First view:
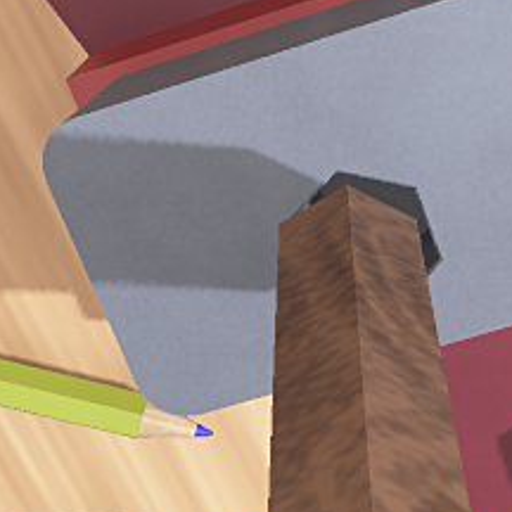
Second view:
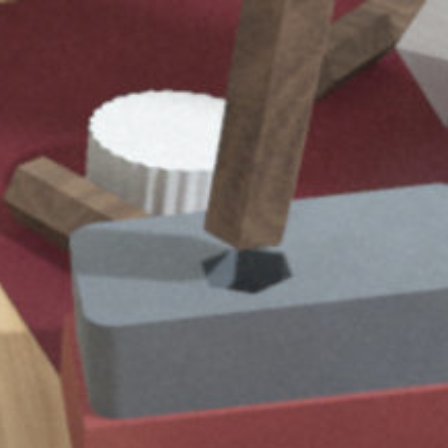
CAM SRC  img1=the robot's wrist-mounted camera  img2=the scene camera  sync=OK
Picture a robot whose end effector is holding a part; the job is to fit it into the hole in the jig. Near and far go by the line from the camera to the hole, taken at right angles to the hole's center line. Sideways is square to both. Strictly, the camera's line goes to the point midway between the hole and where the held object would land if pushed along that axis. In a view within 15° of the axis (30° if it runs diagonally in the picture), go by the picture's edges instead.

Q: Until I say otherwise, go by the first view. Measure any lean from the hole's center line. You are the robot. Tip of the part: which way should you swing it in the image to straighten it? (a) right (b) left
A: a
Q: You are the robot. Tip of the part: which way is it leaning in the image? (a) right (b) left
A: b
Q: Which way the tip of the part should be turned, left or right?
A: It should be turned to the right.
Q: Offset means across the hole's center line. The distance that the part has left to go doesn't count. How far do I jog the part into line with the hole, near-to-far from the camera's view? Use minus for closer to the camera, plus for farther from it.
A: +1.6 mm
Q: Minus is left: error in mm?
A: -1.3 mm
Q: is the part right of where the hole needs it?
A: no
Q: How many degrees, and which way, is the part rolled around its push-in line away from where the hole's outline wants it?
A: 19.1° clockwise.
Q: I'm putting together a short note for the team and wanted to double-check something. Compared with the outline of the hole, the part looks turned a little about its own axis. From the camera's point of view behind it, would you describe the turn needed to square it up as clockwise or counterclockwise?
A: Counterclockwise
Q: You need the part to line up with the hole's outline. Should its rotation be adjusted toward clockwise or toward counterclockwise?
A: It should be adjusted toward counterclockwise.
